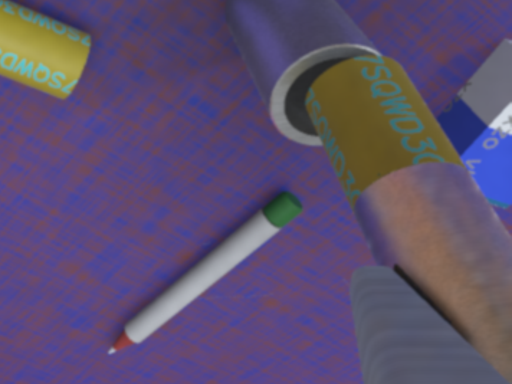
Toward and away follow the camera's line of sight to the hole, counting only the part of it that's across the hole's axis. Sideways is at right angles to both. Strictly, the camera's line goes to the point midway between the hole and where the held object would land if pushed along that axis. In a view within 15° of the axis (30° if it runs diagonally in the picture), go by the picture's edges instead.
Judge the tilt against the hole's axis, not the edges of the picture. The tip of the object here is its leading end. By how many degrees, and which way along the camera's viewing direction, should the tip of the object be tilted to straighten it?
11° away from the camera

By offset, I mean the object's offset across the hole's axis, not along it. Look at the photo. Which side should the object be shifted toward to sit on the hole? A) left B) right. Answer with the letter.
A

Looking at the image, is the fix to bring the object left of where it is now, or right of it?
The fix is to bring it left.

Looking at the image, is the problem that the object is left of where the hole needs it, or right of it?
It's right of it.

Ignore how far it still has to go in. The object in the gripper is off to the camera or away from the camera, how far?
To the camera, 1 mm.

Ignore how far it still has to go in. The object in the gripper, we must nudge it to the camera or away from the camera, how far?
Away from the camera, 1 mm.
